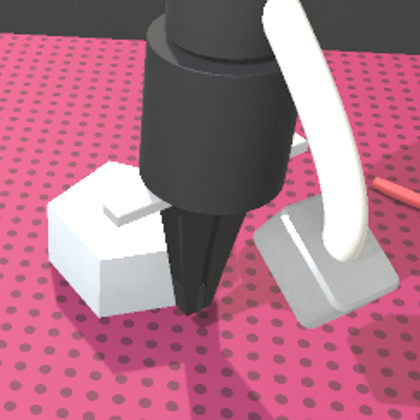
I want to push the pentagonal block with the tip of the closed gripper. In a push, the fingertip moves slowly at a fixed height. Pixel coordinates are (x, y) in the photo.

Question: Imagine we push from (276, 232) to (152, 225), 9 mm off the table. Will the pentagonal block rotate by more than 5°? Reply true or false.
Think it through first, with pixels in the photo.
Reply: In the photo, it goes mostly left.
The center of mass is at (129, 237). Projected to the push's height, it's at (129, 251).
The push's line passes above the center of mass.
Pushing left, above the center of mass, turns it counterclockwise.
Answer: true
